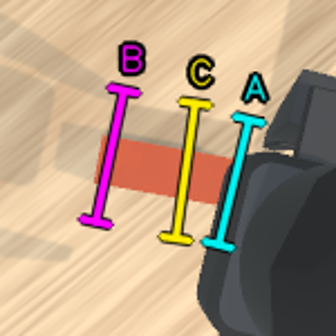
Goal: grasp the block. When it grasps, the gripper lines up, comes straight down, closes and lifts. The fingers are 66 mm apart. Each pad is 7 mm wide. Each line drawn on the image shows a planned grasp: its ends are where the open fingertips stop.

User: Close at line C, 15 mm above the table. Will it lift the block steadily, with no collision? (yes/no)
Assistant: yes
